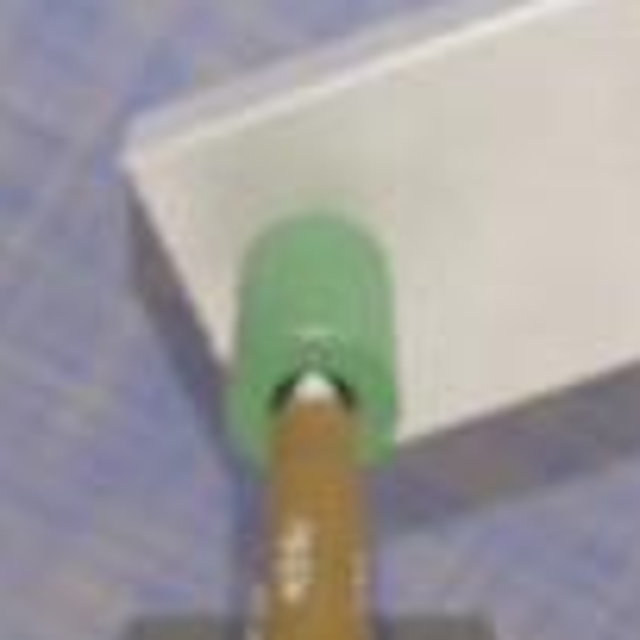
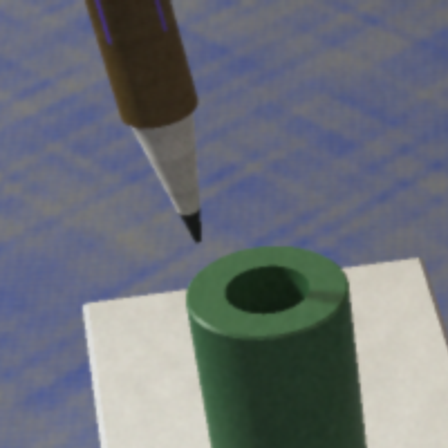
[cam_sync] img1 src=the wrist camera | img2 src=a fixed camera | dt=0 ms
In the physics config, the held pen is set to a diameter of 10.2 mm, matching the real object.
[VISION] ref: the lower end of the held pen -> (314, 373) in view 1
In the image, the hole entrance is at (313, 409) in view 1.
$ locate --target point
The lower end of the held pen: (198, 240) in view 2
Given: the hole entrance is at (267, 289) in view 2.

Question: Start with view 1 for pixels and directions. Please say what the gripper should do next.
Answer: Tilt the held pen's tail end 6.8° farther from the camera, pivoting on its leading end. Shift the held pen 9 mm farther from the camera. Then push it straight in.
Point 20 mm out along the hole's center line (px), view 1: (312, 491)
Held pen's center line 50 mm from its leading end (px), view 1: (312, 555)
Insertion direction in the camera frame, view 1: [0.00, -0.52, 0.85]
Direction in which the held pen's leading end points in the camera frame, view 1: [0.00, -0.42, 0.91]
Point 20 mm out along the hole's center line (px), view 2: (248, 158)
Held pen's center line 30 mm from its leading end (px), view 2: (136, 31)
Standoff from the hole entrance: 7 mm
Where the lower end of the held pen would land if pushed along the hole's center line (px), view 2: (205, 283)
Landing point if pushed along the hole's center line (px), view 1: (314, 348)
